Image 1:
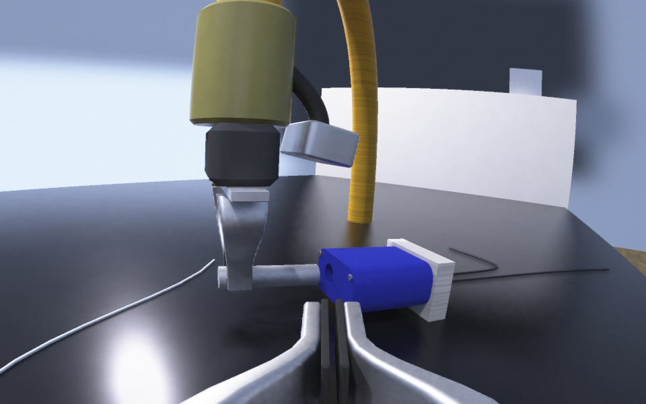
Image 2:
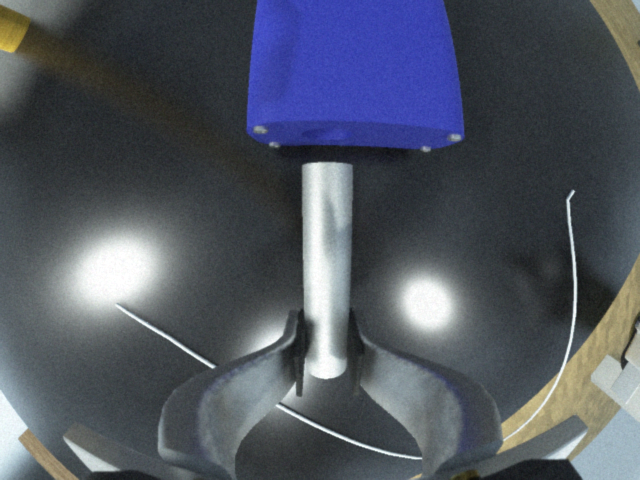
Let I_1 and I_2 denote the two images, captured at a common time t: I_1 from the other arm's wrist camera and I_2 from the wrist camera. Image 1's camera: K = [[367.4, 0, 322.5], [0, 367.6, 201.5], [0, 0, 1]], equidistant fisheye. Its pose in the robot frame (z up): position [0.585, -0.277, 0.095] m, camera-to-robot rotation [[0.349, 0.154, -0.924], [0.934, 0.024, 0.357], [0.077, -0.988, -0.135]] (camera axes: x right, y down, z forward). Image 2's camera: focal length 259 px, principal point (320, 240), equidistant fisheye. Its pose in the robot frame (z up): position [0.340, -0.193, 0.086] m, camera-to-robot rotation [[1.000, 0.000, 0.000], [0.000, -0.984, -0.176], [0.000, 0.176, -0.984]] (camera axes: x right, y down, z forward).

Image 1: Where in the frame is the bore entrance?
(328, 273)
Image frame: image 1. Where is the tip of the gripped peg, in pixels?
(316, 274)
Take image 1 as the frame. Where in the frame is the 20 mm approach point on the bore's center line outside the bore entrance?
(303, 275)
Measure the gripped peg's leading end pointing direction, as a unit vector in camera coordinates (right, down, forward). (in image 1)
[0.93, 0.02, 0.36]
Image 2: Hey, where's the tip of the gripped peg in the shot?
(327, 165)
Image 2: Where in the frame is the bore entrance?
(327, 134)
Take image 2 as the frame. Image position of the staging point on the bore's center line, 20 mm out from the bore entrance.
(327, 197)
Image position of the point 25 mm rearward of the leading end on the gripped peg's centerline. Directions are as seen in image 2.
(327, 244)
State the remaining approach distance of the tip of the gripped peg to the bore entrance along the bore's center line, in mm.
10.0 mm
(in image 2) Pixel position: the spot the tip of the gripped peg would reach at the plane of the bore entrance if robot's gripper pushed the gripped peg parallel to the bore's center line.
(327, 134)
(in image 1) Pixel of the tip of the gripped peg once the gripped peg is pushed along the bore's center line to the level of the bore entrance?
(328, 273)
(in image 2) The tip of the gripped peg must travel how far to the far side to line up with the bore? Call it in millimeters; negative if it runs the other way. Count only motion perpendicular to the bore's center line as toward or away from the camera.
0.1
